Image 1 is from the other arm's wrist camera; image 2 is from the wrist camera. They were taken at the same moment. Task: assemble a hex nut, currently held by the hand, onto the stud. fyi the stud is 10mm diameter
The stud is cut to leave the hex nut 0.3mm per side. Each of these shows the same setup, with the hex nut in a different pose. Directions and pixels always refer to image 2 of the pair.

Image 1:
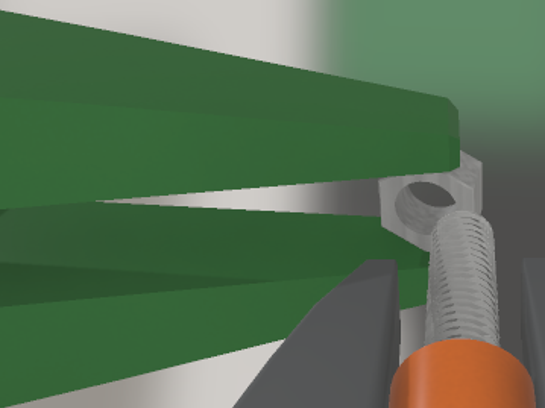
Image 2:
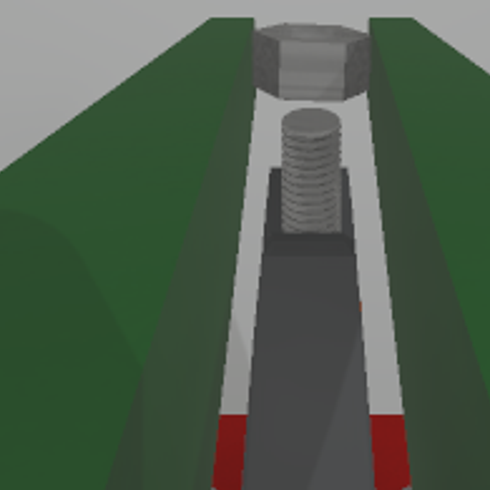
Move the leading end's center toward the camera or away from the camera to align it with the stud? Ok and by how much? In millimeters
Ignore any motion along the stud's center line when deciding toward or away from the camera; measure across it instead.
6.0 mm away
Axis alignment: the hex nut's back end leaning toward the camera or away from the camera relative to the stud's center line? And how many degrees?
10° away
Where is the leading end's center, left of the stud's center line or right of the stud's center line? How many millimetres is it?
0.1 mm left
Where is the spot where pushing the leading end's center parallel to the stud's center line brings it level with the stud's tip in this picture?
[310, 136]
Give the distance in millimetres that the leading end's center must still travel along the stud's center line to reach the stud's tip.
8.2 mm

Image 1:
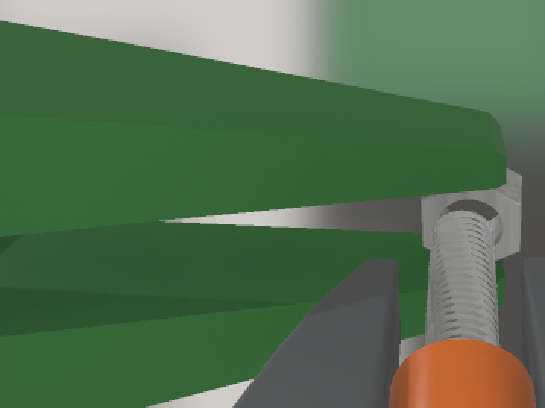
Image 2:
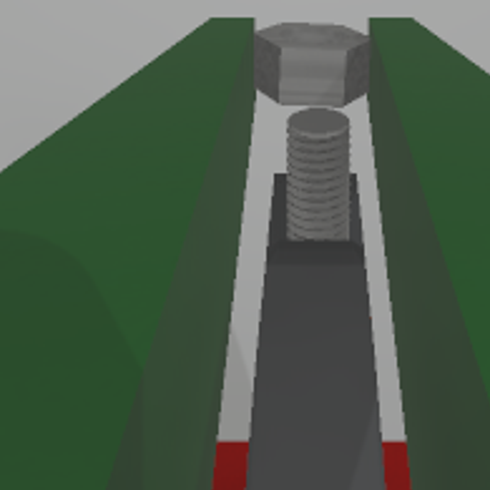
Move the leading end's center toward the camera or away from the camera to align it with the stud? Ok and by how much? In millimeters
1.3 mm toward
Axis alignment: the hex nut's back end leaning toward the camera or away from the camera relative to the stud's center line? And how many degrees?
5° away
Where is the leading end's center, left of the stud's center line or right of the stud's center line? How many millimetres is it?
1.2 mm left
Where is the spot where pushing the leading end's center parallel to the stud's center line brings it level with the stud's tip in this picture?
[310, 116]
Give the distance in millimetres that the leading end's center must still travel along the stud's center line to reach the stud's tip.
4.4 mm
